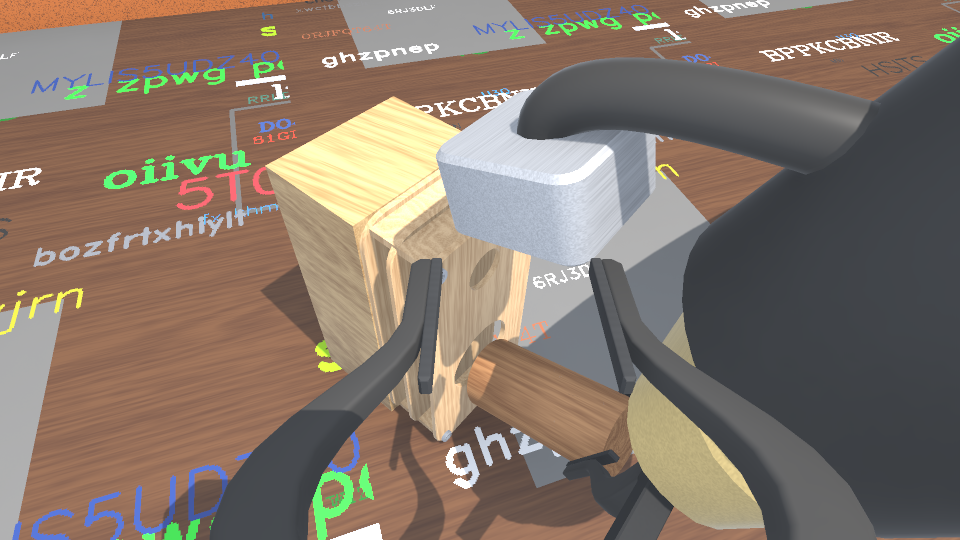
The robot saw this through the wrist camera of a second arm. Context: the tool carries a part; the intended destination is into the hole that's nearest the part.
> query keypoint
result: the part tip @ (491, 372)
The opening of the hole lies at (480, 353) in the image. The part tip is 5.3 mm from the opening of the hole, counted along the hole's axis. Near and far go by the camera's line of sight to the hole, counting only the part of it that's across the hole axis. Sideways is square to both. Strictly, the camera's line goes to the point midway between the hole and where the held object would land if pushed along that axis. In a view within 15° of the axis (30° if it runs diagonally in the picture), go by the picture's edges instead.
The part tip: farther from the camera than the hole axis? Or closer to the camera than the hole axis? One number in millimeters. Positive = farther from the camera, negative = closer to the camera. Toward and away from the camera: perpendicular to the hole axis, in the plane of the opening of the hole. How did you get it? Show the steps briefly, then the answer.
Tip at (491, 372), hole at (480, 353)
Gap along the axis ≈ 5.3 mm
Pushed straight in, it lands at (482, 365)
Its miss has a component of 8.0 px farther from the camera
Scale that way ≈ 0.72 px/mm
Offset = 8.0 / 0.72 = 11.1 mm
So: 11.1

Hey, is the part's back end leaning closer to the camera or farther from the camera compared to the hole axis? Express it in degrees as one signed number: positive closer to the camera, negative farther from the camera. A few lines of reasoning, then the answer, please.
If it were straight, the part would be seen about 73° from end-on
It's seen about 57° from end-on
Its back end leans 73 - 57 = 16° closer to the camera, so its tip points farther from the camera
So: 16
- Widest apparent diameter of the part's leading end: 72 px
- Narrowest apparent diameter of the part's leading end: 38 px
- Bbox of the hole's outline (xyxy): [454, 320, 505, 387]
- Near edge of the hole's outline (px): (469, 345)
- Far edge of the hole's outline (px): (490, 361)
